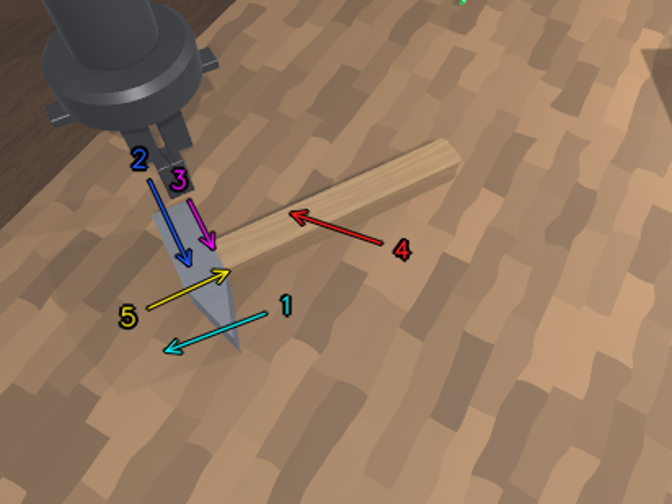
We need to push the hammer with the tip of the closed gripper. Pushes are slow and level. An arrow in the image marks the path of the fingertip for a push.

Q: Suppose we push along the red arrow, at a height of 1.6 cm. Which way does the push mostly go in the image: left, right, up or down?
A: left

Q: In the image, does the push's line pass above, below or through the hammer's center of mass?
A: Above it

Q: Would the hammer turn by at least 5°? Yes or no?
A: Yes
